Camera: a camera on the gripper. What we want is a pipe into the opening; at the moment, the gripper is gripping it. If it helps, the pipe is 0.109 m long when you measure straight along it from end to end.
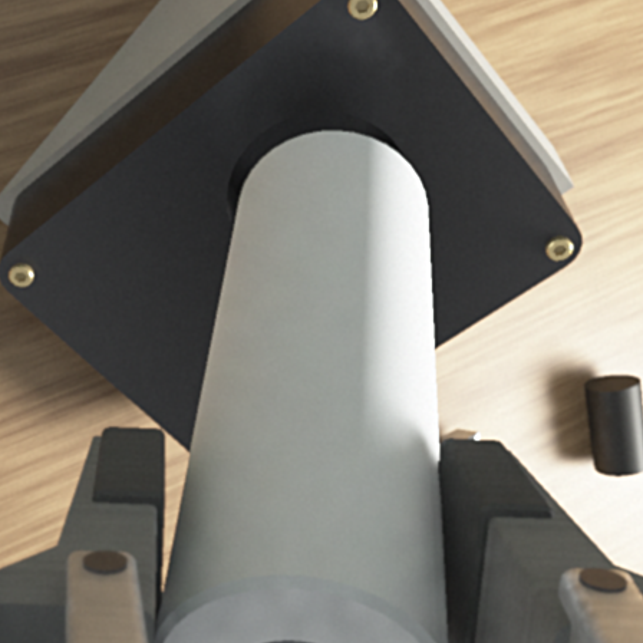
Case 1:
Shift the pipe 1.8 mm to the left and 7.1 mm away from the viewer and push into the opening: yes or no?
No. Tilt the pipe's rear end 8 degrees to the right, pivoting on its tip. Then make that move, and push it straight in.
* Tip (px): [331, 215]
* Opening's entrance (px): [318, 196]
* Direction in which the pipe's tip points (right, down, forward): [0.17, -0.59, 0.79]
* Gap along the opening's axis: 21.1 mm
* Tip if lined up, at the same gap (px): [328, 250]
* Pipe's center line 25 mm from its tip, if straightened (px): [345, 288]
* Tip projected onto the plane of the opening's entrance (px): [321, 163]
